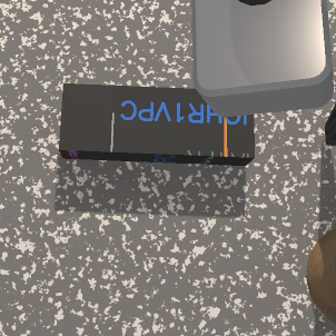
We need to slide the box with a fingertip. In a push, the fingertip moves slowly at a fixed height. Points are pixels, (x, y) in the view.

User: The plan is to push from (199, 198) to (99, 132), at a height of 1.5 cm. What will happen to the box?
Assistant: It slides, and turns clockwise by about 15° (seen from above).

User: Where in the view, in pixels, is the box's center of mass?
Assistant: (156, 125)

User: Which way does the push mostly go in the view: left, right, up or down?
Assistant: left
